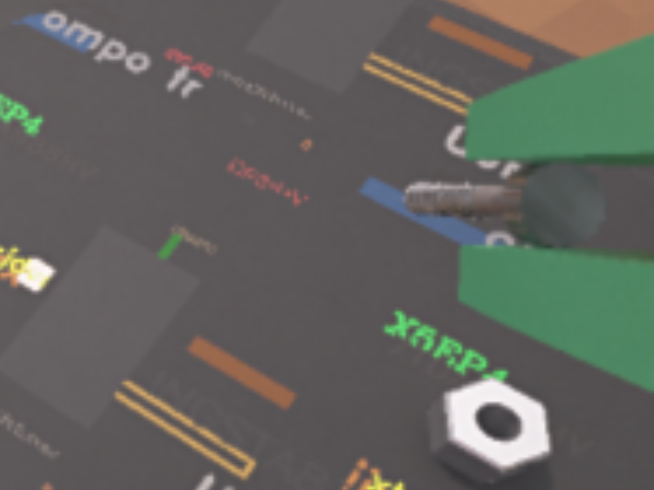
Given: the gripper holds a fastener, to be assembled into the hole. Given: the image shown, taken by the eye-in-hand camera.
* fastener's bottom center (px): (418, 199)
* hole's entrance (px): (498, 422)
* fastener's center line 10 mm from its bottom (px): (502, 202)
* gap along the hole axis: 34 mm
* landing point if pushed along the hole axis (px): (304, 343)
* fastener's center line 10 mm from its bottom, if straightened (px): (463, 142)

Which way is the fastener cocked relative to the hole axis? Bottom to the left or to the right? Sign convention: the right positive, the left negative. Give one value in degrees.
-11

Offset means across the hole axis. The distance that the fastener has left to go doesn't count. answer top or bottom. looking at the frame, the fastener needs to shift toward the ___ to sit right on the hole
bottom

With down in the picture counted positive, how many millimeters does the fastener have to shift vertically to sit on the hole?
11 mm

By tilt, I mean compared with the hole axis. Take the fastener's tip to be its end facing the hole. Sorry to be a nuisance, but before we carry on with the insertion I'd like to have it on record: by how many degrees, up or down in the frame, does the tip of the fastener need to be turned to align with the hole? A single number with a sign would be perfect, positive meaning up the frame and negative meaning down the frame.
-31°

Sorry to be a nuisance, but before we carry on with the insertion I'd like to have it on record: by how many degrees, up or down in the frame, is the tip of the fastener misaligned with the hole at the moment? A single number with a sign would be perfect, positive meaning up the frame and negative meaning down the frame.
+31°

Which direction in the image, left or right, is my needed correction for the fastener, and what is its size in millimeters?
Right, 16 mm

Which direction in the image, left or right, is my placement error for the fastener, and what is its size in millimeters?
Left, 16 mm
